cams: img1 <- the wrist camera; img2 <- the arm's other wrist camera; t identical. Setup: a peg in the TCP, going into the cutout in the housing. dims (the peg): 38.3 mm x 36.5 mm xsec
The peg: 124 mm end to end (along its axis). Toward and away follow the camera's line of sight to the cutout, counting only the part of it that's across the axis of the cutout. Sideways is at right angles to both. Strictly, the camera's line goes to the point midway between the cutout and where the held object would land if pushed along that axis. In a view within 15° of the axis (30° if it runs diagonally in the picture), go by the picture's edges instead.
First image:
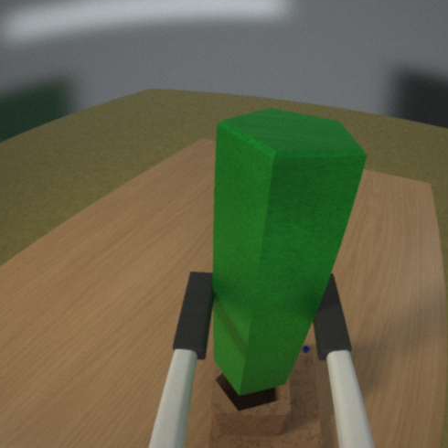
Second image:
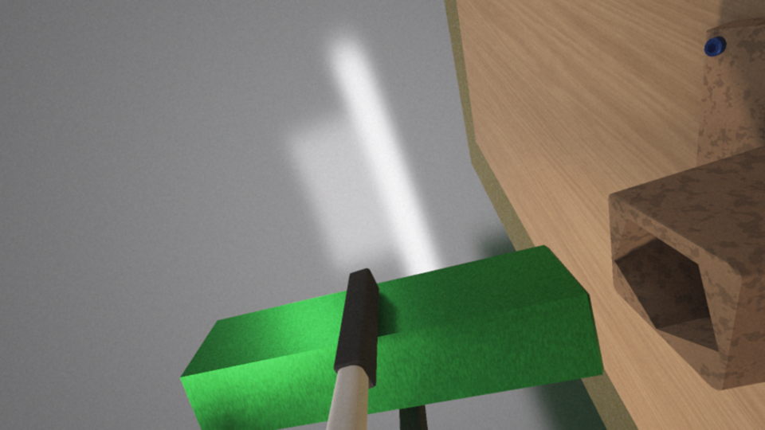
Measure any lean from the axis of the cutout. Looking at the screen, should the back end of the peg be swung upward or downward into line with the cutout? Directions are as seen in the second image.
downward
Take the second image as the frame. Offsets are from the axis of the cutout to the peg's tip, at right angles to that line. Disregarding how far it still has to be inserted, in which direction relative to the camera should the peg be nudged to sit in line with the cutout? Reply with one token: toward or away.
away
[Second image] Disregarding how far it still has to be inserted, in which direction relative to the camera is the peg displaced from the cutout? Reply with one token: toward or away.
toward
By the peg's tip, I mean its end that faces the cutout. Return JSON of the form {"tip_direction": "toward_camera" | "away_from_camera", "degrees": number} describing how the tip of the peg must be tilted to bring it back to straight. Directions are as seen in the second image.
{"tip_direction": "toward_camera", "degrees": 3}
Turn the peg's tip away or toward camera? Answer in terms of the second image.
toward
